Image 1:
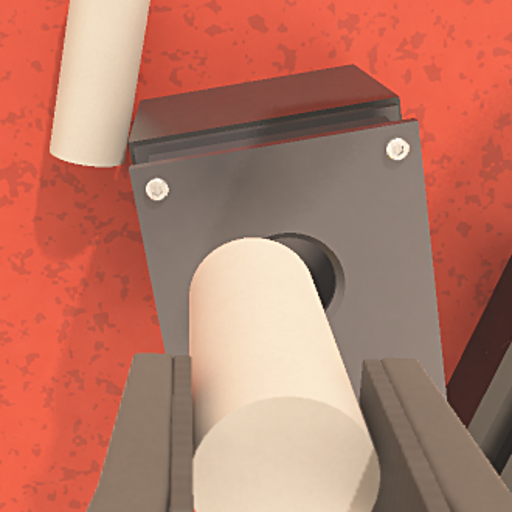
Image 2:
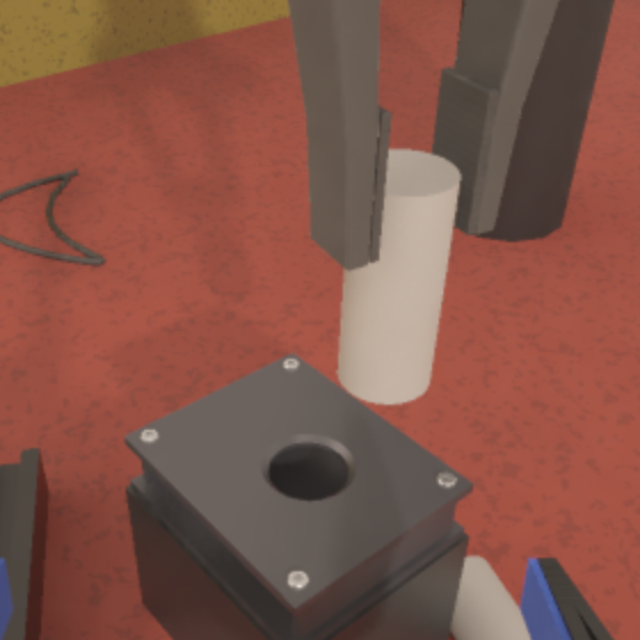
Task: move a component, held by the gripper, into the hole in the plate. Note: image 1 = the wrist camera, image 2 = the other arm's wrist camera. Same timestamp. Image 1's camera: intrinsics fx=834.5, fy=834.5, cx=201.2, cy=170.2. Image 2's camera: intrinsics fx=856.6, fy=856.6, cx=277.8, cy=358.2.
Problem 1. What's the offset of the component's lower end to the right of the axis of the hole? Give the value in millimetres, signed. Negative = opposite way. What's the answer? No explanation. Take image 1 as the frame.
-8
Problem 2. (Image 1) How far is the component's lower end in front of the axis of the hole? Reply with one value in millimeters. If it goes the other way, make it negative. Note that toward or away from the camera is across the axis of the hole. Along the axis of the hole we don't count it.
17
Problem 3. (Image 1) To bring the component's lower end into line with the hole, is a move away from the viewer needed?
Yes
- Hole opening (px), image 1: [287, 287]
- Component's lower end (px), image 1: [251, 297]
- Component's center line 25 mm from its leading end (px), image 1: [263, 362]
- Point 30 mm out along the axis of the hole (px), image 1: [305, 346]
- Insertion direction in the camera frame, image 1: [-0.02, -0.26, 0.96]
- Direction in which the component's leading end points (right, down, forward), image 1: [-0.01, -0.26, 0.97]
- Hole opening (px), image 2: [308, 466]
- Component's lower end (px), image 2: [383, 374]
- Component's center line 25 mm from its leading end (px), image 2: [392, 290]
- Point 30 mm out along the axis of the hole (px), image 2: [311, 384]
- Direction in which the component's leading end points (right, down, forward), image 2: [-0.01, 0.79, 0.61]
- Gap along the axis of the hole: 39 mm
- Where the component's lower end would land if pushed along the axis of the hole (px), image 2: [372, 484]
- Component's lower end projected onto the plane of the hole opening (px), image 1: [238, 227]
